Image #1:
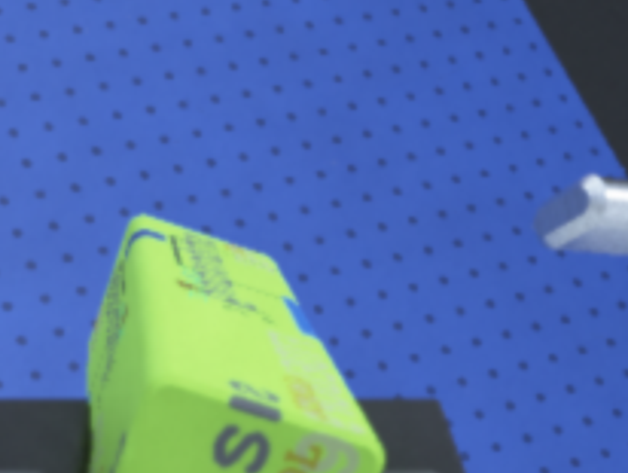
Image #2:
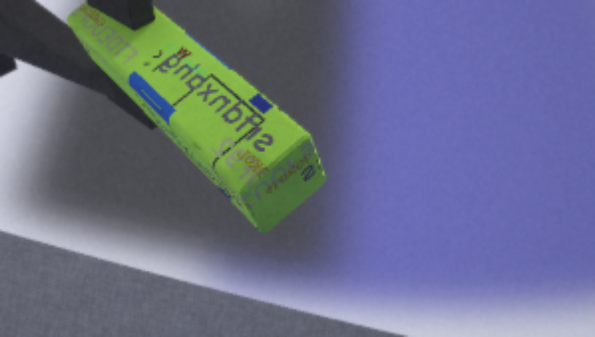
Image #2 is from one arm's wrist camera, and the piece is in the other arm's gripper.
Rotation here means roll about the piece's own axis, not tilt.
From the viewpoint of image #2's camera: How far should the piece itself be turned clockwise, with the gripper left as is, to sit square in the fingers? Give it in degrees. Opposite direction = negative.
19
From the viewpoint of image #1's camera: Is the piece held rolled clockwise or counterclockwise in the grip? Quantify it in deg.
Clockwise, 19°
